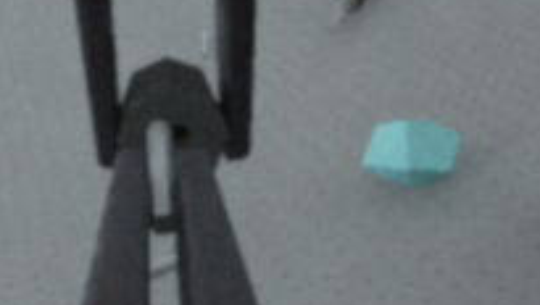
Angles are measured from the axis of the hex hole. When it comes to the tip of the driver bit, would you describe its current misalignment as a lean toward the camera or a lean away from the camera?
Toward
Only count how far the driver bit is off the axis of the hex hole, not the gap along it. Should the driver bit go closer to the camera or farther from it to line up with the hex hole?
Farther
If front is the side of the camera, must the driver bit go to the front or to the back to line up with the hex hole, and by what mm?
To the back, 3.2 mm.
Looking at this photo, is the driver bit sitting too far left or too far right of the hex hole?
It's sitting too far left.
